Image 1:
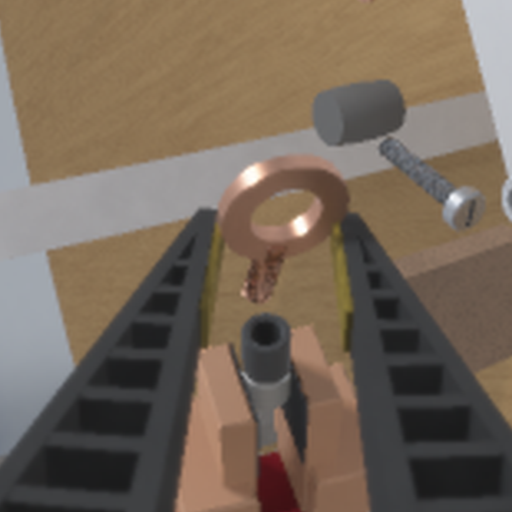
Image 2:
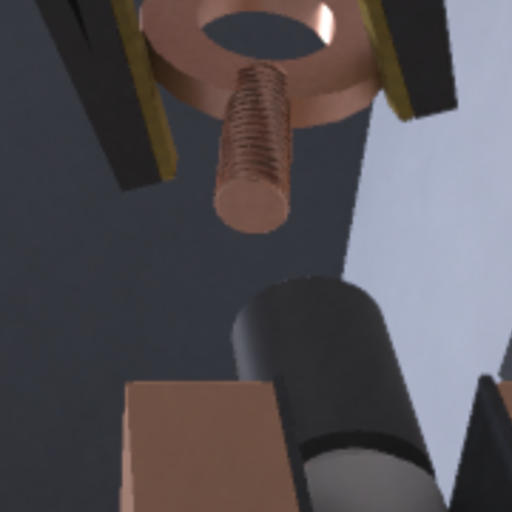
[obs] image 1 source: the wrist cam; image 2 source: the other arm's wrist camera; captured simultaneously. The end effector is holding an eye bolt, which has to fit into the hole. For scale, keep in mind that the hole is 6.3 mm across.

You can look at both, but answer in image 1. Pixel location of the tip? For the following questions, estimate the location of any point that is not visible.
[256, 293]

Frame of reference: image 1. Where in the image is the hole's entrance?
[266, 331]

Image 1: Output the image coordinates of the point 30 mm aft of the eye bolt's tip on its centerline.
[291, 184]

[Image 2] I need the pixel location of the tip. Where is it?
[251, 207]

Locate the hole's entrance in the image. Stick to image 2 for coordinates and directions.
[306, 328]

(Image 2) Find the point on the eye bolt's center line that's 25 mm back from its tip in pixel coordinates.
[264, 27]

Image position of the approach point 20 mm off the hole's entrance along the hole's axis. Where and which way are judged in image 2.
[259, 141]

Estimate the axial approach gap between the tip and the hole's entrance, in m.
0.0125 m

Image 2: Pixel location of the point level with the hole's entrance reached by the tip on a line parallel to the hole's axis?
[279, 334]

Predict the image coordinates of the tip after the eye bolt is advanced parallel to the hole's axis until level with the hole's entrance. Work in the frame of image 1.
[257, 331]

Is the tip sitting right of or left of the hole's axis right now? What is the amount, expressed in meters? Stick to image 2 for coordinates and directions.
left, 0.0019 m

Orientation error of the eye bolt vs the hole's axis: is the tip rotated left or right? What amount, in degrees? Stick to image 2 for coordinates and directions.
left, 12°

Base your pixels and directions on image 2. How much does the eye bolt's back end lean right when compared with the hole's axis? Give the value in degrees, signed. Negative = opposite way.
12

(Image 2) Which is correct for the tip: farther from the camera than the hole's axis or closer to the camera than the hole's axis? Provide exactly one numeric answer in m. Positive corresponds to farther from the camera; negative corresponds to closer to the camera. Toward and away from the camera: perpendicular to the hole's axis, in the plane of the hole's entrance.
0.0001
